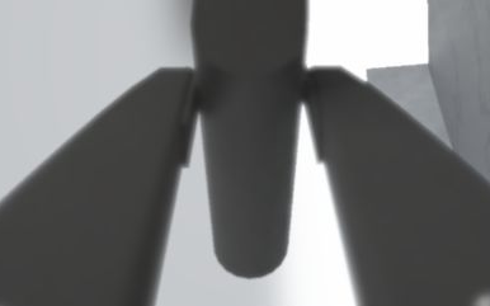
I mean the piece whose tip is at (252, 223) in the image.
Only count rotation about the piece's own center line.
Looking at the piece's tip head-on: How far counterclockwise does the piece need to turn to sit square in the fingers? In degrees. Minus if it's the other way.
-3
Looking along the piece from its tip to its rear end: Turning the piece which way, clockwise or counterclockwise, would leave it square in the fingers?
Clockwise
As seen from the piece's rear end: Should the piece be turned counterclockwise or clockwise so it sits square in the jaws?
Counterclockwise
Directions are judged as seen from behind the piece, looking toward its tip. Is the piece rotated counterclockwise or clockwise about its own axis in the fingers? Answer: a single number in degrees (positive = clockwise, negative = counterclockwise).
3
